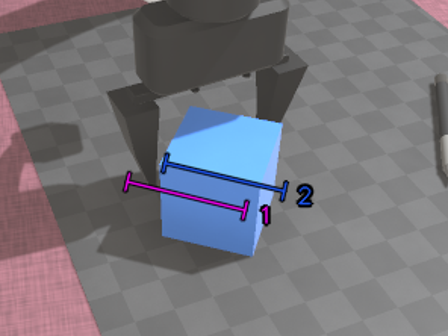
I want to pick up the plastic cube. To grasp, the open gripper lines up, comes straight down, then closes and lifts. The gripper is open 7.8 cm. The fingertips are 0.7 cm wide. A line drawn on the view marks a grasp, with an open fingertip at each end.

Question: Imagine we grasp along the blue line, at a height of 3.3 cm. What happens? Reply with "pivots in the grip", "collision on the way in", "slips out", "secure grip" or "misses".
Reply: secure grip
